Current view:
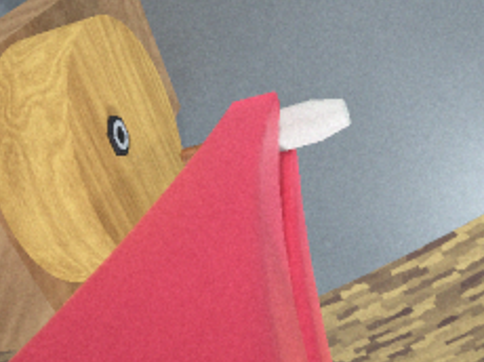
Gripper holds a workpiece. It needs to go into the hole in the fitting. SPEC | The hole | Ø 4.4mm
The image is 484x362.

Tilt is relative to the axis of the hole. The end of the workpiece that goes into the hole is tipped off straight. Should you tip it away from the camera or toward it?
toward
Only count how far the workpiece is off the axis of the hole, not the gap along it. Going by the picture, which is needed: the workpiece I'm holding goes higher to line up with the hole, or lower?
higher
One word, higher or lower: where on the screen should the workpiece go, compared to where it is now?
higher
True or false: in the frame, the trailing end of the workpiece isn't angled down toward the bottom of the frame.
True
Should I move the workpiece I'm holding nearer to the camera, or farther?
I should move it nearer.
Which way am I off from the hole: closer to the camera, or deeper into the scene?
Deeper into the scene.
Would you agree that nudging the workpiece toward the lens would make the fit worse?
No
